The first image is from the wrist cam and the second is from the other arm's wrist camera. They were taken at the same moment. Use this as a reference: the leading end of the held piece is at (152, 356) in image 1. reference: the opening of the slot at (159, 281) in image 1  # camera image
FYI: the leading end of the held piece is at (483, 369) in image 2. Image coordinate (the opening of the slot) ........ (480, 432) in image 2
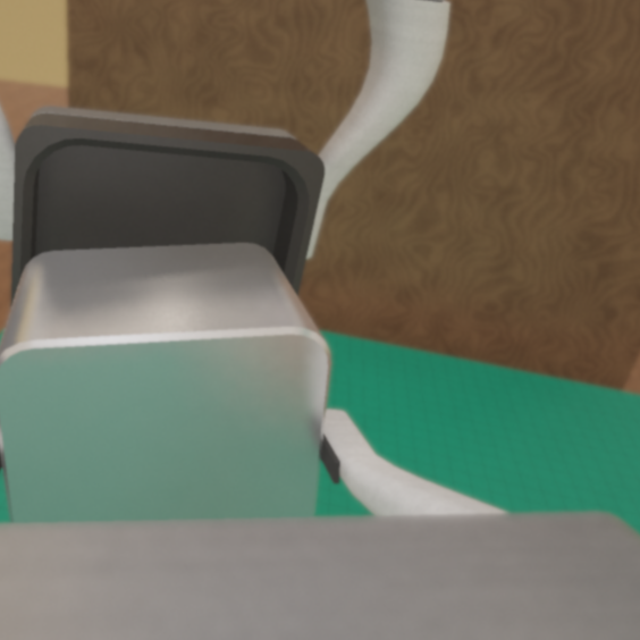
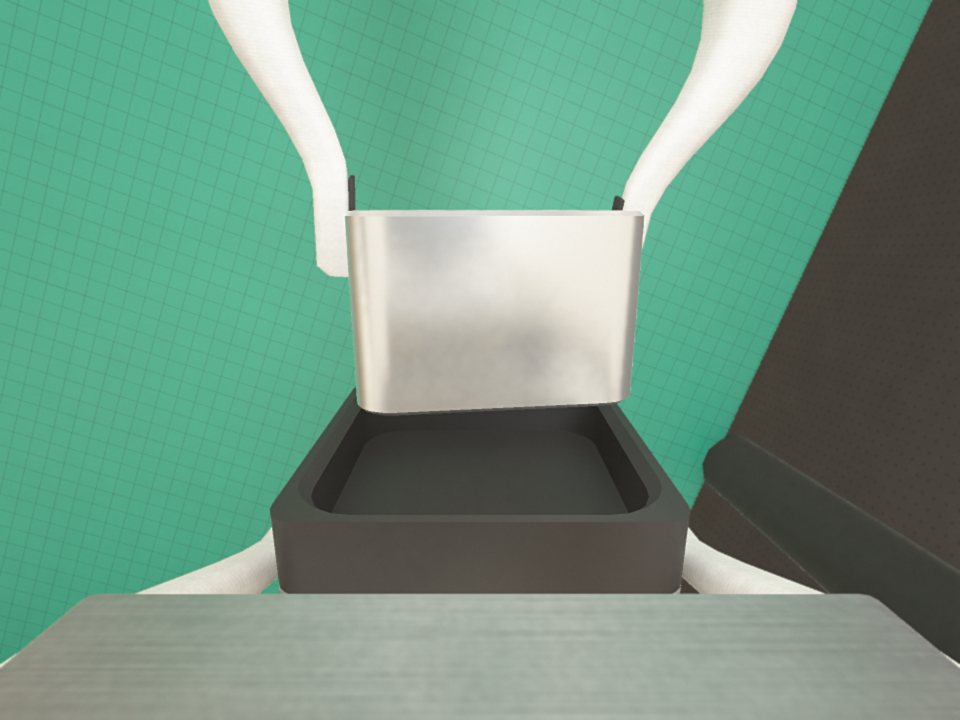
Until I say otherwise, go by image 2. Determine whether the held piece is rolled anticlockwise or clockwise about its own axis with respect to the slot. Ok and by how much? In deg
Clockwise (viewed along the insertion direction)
Anticlockwise, 7.4°

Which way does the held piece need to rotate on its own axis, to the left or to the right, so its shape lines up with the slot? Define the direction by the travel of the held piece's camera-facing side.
Left

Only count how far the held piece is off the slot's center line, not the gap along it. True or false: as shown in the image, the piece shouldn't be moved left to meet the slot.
False

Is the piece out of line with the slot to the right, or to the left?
right

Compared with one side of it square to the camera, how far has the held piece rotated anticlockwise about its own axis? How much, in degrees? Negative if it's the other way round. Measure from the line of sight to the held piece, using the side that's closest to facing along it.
7.7
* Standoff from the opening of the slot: 9.7 mm
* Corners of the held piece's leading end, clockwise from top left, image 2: (376, 345), (561, 339), (636, 403), (358, 417)
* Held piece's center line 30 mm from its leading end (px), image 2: (483, 238)
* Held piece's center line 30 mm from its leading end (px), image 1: (163, 449)
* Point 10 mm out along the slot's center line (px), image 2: (480, 388)
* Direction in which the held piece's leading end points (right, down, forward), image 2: [0.00, 0.96, 0.28]
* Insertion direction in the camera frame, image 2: [0.00, 0.96, 0.28]
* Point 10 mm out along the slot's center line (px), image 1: (162, 301)
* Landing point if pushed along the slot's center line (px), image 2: (483, 408)
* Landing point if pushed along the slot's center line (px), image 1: (149, 333)

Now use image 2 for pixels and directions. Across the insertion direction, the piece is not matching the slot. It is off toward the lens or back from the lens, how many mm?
Back from the lens, 14.1 mm.

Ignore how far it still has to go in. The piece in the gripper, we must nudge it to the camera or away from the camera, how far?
To the camera, 14.1 mm.

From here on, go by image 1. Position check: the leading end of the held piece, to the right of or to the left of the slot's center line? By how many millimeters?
Left, 4.0 mm
